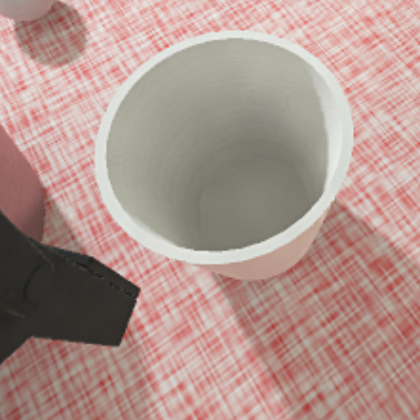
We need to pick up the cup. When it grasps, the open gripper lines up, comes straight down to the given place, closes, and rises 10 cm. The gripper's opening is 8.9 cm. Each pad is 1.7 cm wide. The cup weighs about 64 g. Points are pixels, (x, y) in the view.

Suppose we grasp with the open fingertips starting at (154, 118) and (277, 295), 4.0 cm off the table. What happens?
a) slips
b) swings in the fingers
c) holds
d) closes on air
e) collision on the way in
c
